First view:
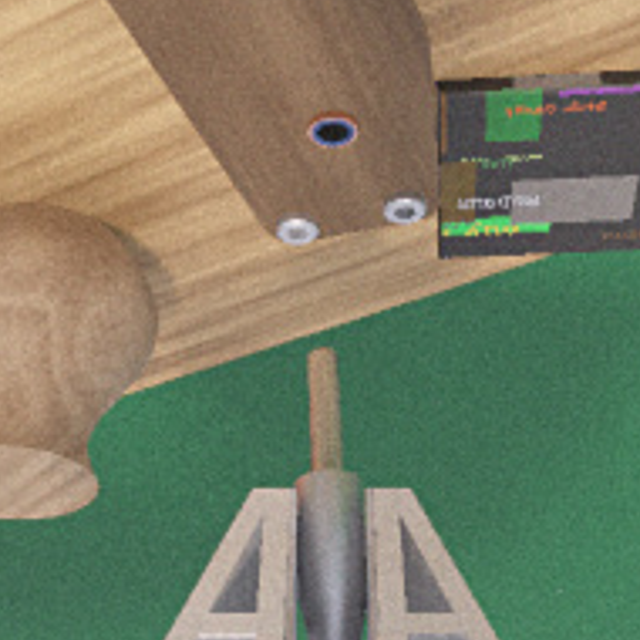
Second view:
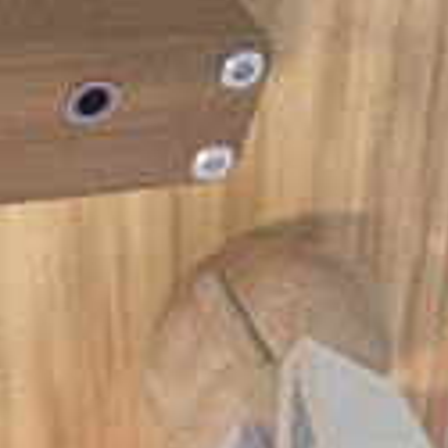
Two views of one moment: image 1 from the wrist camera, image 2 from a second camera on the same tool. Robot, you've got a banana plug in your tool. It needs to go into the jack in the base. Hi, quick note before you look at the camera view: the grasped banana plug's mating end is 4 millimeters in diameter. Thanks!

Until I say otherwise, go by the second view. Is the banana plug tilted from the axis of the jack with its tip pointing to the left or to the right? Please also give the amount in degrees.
2° left

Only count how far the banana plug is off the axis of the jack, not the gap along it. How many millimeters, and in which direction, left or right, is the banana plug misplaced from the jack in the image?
2.0 mm, right

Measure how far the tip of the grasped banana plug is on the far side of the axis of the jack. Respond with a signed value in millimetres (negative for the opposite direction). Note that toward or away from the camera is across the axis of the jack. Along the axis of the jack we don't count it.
5.3
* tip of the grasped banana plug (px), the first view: (323, 352)
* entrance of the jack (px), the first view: (333, 132)
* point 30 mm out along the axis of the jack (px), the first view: (336, 318)
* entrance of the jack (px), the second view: (92, 102)
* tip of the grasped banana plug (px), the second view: (207, 279)
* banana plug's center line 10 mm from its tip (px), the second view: (241, 336)
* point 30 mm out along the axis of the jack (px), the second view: (174, 253)
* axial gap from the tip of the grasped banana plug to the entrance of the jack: 32.0 mm
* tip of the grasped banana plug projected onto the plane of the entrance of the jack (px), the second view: (118, 118)
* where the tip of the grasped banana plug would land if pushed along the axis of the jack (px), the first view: (321, 155)

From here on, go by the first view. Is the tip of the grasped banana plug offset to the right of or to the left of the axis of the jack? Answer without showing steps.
left

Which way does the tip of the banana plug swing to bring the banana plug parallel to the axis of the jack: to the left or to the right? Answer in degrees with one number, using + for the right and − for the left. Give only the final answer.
2

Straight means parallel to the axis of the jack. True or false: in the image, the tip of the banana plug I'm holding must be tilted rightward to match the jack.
True
